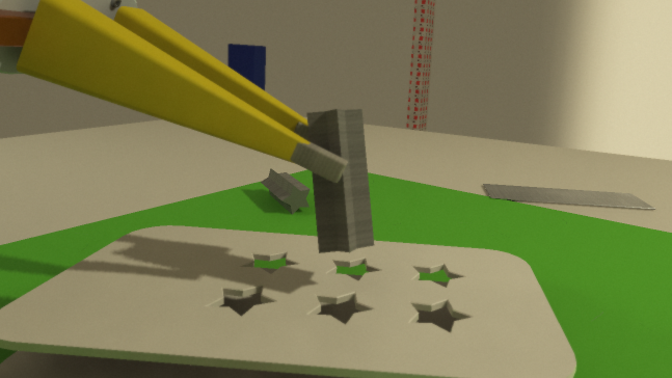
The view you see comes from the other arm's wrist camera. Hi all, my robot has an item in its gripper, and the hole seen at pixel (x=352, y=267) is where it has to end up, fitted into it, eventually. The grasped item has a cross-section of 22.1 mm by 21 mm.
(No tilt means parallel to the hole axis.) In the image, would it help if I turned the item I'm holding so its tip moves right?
No
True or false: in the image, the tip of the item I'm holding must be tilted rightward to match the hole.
False
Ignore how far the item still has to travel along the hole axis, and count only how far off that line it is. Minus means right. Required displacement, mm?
-3 mm
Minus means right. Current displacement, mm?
3 mm
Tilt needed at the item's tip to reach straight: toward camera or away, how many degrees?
Away, 12°
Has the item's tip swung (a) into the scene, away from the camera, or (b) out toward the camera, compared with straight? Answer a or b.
b
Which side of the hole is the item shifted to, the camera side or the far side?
The camera side, 22 mm.
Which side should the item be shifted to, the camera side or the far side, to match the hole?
The far side, 22 mm.
